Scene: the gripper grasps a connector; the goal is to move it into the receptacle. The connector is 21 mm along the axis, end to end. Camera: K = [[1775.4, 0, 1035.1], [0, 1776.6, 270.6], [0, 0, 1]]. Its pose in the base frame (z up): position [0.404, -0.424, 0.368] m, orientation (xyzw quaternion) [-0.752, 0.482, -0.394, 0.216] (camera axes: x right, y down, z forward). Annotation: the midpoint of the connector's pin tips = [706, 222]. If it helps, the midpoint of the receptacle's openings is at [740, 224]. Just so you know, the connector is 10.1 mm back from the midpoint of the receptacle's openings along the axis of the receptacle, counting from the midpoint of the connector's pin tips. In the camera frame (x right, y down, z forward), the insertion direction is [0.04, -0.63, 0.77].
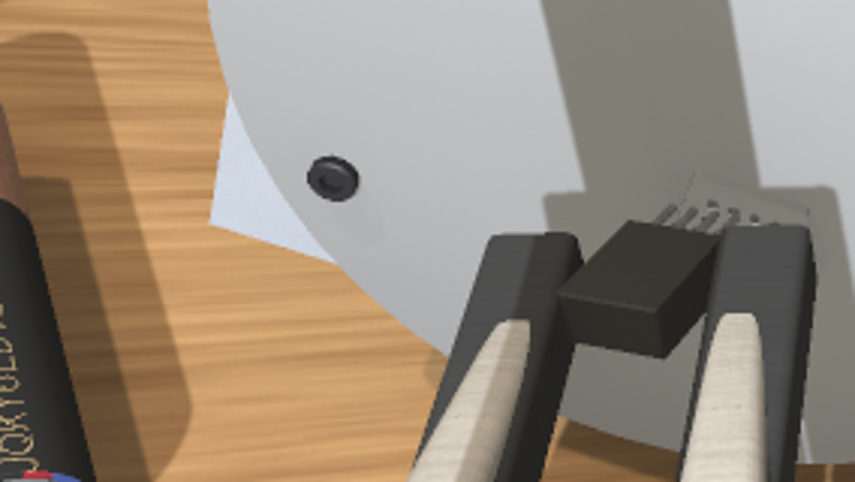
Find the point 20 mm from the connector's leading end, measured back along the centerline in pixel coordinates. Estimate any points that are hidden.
[615, 320]

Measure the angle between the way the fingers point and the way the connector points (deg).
20.4 degrees

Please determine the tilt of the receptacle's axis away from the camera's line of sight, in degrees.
39.3 degrees

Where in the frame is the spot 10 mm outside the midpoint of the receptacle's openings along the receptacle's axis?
[726, 279]

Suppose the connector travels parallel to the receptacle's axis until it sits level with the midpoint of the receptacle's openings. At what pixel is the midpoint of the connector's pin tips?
[722, 167]

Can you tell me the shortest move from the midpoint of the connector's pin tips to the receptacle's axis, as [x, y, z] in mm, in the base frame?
[0.9, -4.2, -7.0]

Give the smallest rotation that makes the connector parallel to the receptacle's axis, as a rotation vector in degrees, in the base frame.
[0, 0, 17]

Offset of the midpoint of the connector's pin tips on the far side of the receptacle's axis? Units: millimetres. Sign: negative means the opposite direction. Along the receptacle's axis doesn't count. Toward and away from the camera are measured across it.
-7.3

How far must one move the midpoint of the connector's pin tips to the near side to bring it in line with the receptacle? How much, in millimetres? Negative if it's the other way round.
-7.3

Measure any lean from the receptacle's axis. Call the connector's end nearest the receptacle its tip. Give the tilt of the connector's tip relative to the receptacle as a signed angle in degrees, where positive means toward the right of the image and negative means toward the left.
+17.0°

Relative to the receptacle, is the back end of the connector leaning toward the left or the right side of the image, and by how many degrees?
Toward the left side, 17.0 degrees

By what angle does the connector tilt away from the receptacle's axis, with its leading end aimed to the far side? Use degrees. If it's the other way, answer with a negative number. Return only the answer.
1.3

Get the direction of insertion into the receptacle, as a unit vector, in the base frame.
[0.98, 0.21, 0.00]

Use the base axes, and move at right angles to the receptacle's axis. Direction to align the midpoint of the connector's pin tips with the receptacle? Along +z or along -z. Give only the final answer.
-z

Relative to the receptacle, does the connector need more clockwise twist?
Yes.

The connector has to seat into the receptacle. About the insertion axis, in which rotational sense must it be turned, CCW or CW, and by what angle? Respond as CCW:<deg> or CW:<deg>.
CW:24.3
